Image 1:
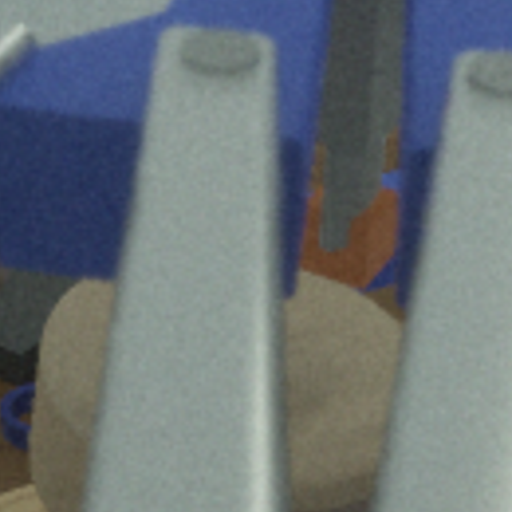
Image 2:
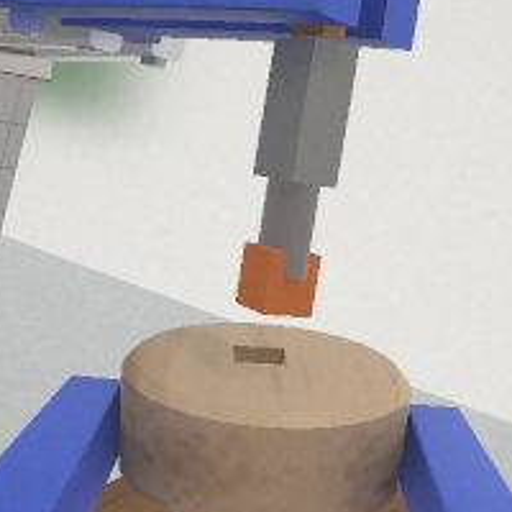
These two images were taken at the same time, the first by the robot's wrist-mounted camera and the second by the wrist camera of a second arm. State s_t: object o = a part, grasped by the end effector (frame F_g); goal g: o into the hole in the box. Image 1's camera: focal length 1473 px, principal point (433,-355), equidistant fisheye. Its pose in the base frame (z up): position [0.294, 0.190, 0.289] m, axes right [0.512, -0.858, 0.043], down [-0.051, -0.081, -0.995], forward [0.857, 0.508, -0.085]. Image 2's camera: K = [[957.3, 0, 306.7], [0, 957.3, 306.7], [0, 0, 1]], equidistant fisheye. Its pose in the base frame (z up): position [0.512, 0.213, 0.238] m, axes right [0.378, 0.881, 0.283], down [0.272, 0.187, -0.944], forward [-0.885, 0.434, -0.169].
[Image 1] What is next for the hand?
Tilt the part's tail end 8 degrees to the right, pivoting on its leading end. Twist it 27 degrees clockwise, as seen from its tail end. Shift the part 8.7 mm to the left and 8.8 mm toward the viewer. Then push it straight in.
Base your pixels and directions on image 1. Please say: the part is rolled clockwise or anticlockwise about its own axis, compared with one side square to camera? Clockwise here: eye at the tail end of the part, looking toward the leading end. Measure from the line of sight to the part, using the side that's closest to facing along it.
Clockwise
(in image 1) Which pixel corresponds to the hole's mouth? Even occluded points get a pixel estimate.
(230,370)
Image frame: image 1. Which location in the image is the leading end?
(346,263)
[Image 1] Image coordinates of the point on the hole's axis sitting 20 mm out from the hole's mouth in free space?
(265,209)
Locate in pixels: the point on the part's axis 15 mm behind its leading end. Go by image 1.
(356,137)
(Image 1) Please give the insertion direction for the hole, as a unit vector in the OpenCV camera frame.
[-0.22, 0.96, 0.19]
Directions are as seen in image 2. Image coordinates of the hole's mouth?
(259,354)
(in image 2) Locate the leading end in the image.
(272,310)
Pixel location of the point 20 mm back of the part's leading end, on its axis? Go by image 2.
(298,152)
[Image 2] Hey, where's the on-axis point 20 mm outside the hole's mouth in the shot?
(271,214)
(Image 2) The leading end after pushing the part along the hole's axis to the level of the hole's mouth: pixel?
(266,385)
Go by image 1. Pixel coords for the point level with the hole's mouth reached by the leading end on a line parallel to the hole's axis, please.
(328,337)
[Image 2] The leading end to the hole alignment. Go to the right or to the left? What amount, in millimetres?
1.2 mm left
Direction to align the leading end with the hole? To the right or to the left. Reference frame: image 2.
Left
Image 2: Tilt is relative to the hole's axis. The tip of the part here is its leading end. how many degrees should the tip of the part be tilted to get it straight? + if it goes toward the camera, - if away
-7°
